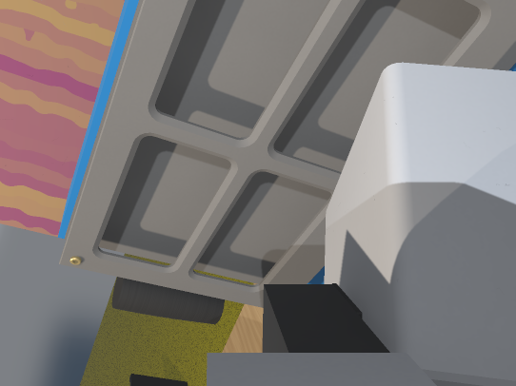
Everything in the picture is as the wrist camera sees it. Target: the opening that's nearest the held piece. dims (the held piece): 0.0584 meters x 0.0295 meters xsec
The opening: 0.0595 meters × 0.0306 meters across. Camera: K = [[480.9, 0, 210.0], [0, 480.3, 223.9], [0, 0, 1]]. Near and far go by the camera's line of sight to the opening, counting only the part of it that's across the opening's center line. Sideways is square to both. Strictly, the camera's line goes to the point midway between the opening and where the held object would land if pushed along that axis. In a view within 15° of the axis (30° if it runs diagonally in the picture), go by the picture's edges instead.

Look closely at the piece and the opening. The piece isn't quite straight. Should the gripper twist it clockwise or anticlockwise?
clockwise
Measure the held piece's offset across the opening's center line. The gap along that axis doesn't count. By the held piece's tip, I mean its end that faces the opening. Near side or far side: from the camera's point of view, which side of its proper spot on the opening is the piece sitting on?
Near side
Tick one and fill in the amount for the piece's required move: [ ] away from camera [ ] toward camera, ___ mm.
Away from camera, 1 mm
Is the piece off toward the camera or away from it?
toward
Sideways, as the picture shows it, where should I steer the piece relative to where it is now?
Further left
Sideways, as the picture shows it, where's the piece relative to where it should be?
Too far right
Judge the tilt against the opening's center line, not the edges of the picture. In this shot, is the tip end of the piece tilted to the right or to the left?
It's tilted to the right.
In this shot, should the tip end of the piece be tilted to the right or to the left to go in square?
It should be tilted to the left.
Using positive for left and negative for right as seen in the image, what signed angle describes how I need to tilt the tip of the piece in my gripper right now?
17°
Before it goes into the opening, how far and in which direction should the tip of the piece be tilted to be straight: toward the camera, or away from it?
8° away from the camera
